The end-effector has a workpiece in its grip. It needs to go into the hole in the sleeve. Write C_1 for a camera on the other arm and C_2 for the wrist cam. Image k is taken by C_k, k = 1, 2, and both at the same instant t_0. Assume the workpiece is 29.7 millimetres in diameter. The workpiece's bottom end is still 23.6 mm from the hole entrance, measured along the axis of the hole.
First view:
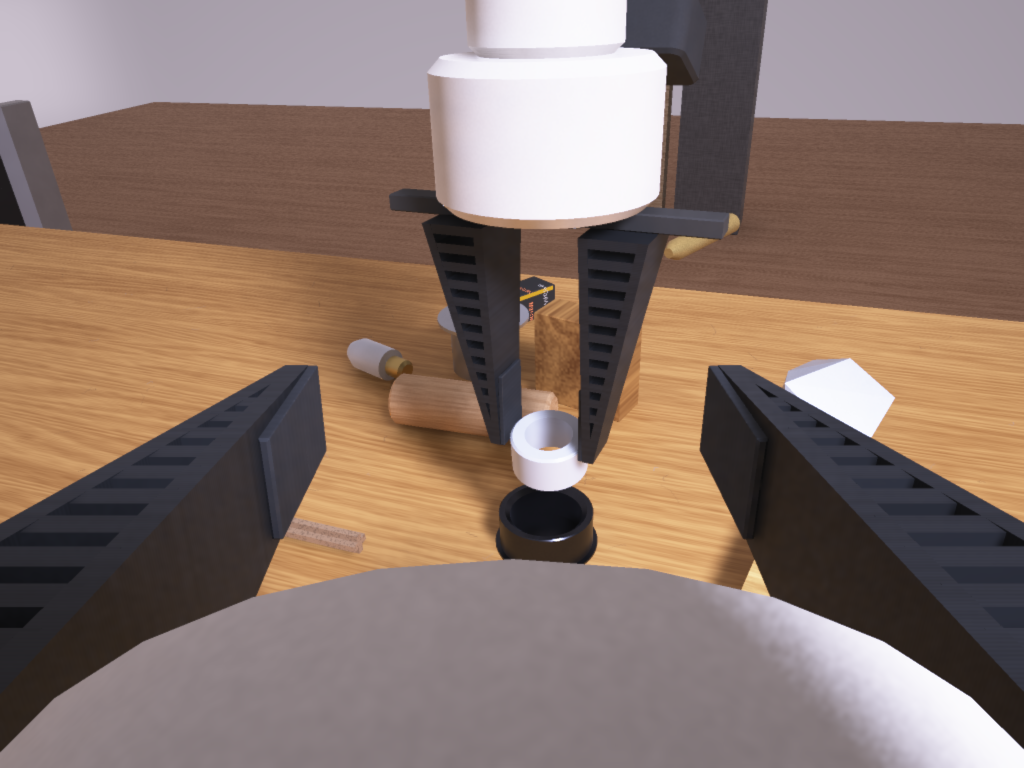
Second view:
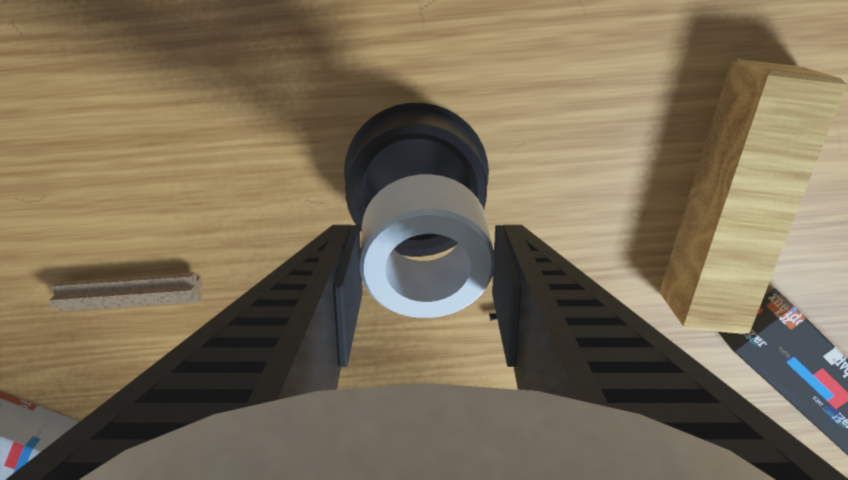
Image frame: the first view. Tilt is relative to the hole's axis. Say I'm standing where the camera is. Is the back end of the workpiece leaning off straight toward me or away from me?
Toward
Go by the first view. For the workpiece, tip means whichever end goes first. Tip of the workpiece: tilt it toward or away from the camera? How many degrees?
Toward, 10°
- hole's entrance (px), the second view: [416, 193]
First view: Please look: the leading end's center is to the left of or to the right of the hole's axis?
right
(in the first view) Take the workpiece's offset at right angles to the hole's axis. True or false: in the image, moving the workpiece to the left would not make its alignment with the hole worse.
True
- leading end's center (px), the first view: [549, 463]
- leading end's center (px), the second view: [424, 229]
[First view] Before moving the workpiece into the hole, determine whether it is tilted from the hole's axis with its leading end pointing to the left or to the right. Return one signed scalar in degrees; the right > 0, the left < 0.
1
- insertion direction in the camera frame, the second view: [-0.01, -0.42, 0.91]
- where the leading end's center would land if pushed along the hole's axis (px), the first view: [550, 510]
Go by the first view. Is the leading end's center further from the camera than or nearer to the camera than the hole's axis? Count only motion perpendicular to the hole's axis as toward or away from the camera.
nearer
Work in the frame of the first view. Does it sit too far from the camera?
No.
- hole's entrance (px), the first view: [545, 509]
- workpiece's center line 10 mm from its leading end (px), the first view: [549, 444]
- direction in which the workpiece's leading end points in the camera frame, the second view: [-0.05, -0.56, 0.82]
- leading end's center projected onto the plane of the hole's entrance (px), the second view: [423, 194]
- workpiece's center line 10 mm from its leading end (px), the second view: [426, 253]
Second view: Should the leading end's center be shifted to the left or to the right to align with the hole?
left
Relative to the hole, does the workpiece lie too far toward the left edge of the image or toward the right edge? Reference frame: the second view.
It lies too far toward the right edge.
